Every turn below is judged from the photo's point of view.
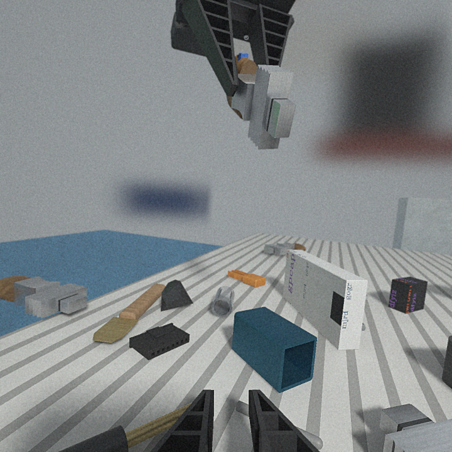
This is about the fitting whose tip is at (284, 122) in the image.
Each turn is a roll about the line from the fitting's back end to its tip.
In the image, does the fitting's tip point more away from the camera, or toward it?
Toward
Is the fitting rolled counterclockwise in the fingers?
Yes
